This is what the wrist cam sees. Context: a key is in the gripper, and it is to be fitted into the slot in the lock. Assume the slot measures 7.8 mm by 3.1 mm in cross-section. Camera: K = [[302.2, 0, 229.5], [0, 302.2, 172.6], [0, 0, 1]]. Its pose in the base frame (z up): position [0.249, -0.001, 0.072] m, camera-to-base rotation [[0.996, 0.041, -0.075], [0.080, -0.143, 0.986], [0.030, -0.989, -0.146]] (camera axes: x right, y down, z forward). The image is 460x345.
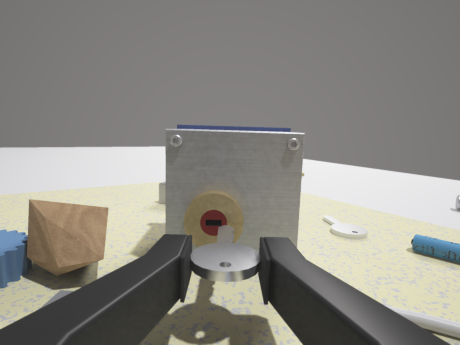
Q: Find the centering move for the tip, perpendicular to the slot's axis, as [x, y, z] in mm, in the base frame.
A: [-6.2, -0.5, 0.2]
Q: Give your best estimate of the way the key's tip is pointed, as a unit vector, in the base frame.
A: [-0.08, 1.00, 0.00]
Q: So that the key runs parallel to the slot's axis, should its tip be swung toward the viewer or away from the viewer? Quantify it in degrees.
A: 0 degrees
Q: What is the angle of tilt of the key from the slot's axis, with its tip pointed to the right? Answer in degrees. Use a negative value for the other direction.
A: 0
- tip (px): (226, 227)
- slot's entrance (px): (213, 222)
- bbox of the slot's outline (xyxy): [205, 219, 221, 226]
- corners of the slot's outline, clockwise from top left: (205, 219), (221, 219), (221, 226), (205, 225)
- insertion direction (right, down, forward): [0.00, -0.15, 0.99]
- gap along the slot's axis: 6.3 mm
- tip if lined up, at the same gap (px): (212, 227)
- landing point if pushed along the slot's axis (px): (226, 223)
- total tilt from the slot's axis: 0 degrees
